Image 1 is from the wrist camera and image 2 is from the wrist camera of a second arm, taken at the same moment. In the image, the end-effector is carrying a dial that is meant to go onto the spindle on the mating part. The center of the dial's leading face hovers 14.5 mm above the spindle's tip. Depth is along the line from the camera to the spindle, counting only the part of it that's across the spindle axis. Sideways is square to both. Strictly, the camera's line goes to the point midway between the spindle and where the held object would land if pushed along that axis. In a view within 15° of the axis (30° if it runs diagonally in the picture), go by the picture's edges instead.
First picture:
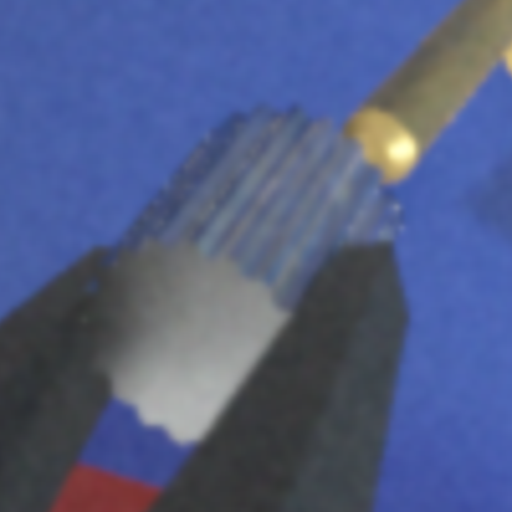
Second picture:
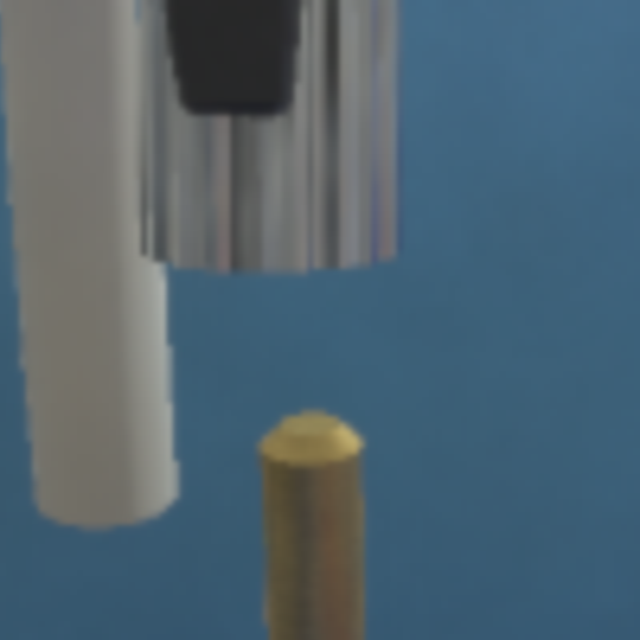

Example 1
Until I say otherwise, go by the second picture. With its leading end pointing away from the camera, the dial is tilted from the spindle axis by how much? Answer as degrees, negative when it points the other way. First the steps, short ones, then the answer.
If it were straight, the dial would be seen about 74° from end-on
It's seen about 81° from end-on
Its rear end leans 81 - 74 = 7° away from the camera, so its leading end points towards the camera
=> -7

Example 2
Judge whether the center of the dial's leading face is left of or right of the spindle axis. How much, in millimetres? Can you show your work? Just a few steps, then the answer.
Leading end at [269, 250], spindle at [310, 423]
Gap along the axis ≈ 14.5 mm
Pushed straight on, it lands at [276, 427]
Its miss has a component of 33.8 px left
Scale that way ≈ 12.56 px/mm
Offset = 33.8 / 12.56 = 2.7 mm
=> 2.7 mm left
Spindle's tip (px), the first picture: [369, 155]
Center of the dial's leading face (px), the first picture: [291, 202]
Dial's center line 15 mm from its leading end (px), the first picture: [233, 289]
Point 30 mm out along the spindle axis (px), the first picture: [230, 318]
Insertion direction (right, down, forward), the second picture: [0.04, 0.96, 0.27]
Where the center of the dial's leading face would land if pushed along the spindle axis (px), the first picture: [355, 132]
